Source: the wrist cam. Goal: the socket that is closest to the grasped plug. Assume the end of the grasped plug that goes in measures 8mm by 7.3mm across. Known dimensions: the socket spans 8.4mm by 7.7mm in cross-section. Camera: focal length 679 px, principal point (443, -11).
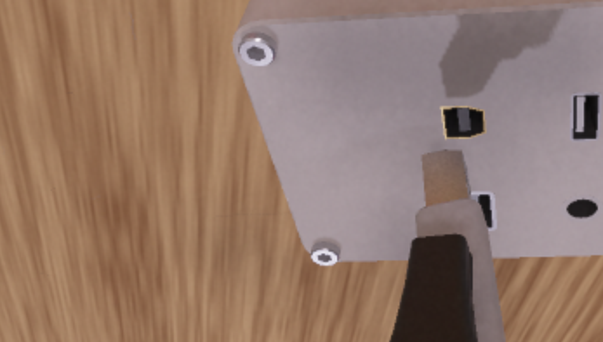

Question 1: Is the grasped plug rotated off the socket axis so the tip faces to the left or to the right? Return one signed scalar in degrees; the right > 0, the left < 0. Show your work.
Tip at (445, 162)
10 mm back along its center line: (450, 210)
If it were straight, that would be at (443, 207)
The difference has a component of 7.5 px to the right
At about 5.77 px/mm, that's 7.5 / 5.77 = 1.3 mm
Its tail end leans asin(1.3 / 10) = 7° that way, so its tip points to the left
Answer: -7

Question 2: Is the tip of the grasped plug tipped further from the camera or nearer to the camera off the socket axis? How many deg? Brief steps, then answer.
Tip at (445, 162)
10 mm back along its center line: (450, 210)
If it were straight, that would be at (443, 207)
The difference has a component of 2.9 px further from the camera
At about 3.6 px/mm, that's 2.9 / 3.6 = 0.8 mm
Its tail end leans asin(0.8 / 10) = 5° that way, so its tip points nearer to the camera
Answer: 5 degrees nearer

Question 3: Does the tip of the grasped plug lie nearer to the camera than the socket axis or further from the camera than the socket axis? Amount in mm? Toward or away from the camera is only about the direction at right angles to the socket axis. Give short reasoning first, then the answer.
Tip at (445, 162), socket at (464, 122)
Gap along the axis ≈ 10.1 mm
Pushed straight in, it lands at (446, 121)
Its miss has a component of 0.3 px nearer to the camera
Scale that way ≈ 3.55 px/mm
Offset = 0.3 / 3.55 = 0.1 mm
Answer: 0.1 mm nearer

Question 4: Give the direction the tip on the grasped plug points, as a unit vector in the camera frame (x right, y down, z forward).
[-0.10, -0.64, 0.76]

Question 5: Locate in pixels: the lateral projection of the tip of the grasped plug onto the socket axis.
(463, 163)
